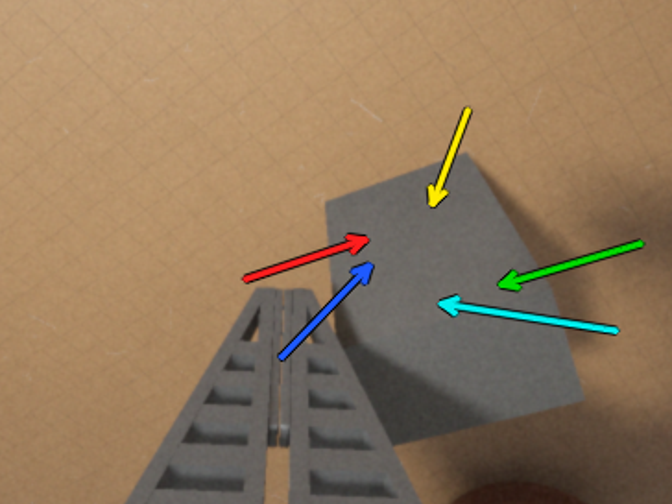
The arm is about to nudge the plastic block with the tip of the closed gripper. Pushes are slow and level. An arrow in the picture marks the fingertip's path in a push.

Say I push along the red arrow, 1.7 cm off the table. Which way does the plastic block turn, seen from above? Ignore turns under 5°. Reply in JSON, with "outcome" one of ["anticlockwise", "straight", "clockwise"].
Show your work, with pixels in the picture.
The push goes from [245, 279] to [364, 239].
In the picture, it goes mostly right.
The center of mass is at [433, 284]. Projected to the push's height, it's at [423, 255].
The push's line passes above the center of mass.
Pushing right, above the center of mass, turns it clockwise.
Answer: {"outcome": "clockwise"}
